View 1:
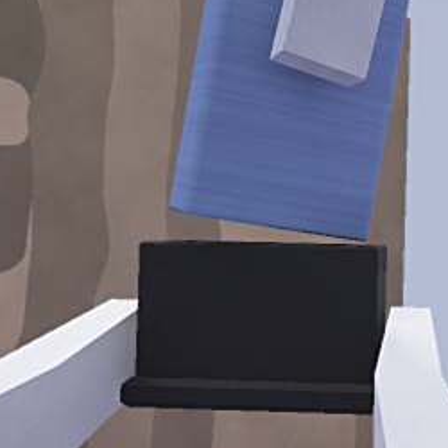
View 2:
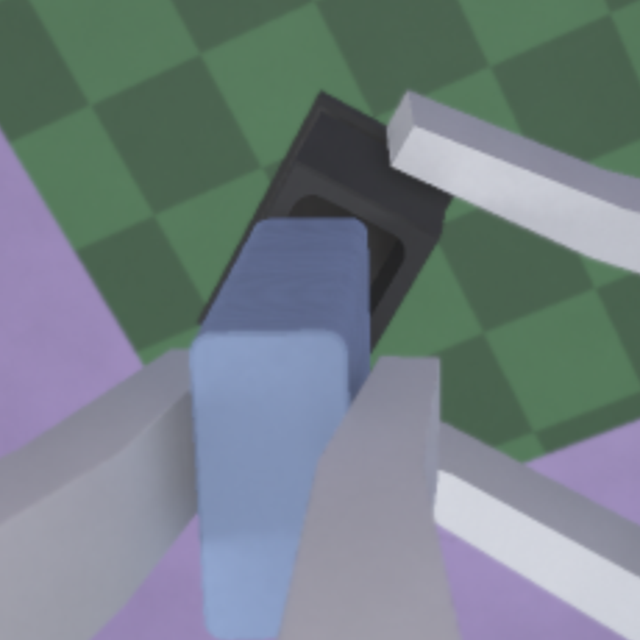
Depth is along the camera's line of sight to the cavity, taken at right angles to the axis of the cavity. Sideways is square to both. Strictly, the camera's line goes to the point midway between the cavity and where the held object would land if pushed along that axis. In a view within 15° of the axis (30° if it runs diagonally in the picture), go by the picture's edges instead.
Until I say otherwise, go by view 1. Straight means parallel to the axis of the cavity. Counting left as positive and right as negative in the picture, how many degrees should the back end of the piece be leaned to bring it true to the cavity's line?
8°
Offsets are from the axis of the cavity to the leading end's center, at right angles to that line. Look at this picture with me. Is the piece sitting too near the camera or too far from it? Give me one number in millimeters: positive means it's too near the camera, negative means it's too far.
+2 mm
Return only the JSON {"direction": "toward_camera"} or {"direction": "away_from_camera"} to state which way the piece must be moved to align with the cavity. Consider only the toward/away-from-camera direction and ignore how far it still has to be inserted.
{"direction": "away_from_camera"}
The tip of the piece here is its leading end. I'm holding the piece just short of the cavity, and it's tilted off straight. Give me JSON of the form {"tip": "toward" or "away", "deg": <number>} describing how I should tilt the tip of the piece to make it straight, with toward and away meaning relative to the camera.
{"tip": "toward", "deg": 3}
